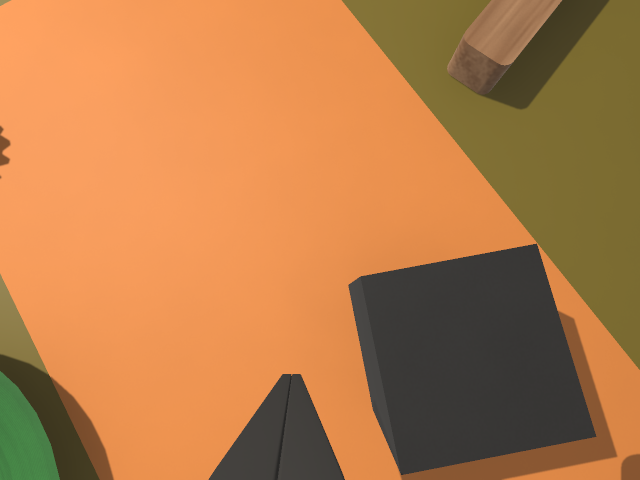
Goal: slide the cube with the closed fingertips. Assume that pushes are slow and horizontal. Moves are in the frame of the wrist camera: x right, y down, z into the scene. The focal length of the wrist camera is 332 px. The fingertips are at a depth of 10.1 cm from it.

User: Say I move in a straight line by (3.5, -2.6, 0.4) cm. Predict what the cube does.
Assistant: It slides, and turns clockwise by about 20° (seen from above).

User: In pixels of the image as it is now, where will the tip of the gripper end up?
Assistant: (405, 293)
